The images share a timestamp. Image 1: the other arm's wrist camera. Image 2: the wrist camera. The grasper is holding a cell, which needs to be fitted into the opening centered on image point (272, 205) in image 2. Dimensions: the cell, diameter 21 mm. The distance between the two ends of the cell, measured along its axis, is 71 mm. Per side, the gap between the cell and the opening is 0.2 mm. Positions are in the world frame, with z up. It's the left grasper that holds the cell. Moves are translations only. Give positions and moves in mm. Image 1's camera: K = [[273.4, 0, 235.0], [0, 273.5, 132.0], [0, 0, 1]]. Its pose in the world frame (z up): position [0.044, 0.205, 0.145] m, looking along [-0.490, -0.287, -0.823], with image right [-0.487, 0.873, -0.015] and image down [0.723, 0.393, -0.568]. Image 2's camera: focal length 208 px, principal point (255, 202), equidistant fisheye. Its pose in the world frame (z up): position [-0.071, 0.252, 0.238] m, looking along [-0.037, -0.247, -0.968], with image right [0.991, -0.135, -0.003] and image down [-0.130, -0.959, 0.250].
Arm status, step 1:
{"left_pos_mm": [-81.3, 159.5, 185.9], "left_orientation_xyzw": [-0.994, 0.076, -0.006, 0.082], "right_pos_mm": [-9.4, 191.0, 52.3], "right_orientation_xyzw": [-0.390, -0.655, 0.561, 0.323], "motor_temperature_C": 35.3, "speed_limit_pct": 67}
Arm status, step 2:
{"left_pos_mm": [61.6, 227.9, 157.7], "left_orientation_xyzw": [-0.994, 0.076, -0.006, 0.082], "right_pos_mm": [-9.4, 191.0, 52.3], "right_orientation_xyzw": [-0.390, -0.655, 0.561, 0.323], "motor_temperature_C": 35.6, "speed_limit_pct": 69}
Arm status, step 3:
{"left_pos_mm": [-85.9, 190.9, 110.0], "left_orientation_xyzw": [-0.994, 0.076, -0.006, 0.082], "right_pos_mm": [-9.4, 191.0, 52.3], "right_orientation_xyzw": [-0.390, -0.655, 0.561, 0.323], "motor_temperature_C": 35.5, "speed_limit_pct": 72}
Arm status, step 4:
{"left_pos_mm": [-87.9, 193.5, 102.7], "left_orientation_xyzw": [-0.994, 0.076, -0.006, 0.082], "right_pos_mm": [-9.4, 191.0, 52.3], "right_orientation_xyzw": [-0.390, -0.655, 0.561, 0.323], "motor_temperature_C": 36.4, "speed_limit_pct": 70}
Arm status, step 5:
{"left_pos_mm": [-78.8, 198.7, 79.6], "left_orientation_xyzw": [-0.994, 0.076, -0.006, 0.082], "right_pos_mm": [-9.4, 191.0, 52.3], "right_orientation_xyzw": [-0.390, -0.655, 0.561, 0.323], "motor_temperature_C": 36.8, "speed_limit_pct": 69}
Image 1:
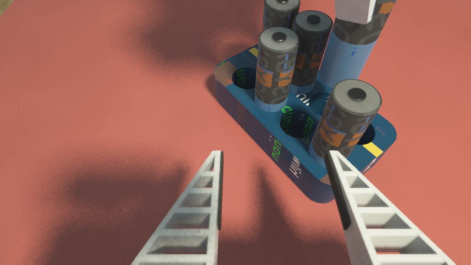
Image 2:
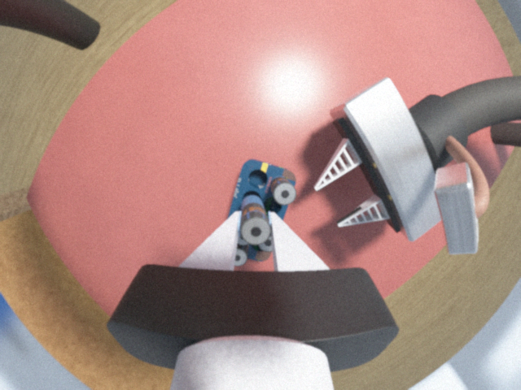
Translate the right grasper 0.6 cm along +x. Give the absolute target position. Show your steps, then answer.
Now at [-9.4, 191.0, 52.3]
Move by [6.0, 0.0, 0.0]
x: -9.4 + 6.0 = -3.4
y: 191.0 + 0.0 = 191.0
z: 52.3 + 0.0 = 52.3
Final answer: [-3.4, 191.0, 52.3]
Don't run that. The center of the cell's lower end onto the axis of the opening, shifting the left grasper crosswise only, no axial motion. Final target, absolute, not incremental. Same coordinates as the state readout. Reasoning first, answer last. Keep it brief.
Now at [-78.8, 198.7, 79.6]
Move by [21.6, -10.5, 0.0]
x: -78.8 + 21.6 = -57.2
y: 198.7 - 10.5 = 188.2
z: 79.6 + 0.0 = 79.6
Final answer: [-57.2, 188.2, 79.6]
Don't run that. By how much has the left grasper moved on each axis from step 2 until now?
[-140.4, -29.2, -78.1]
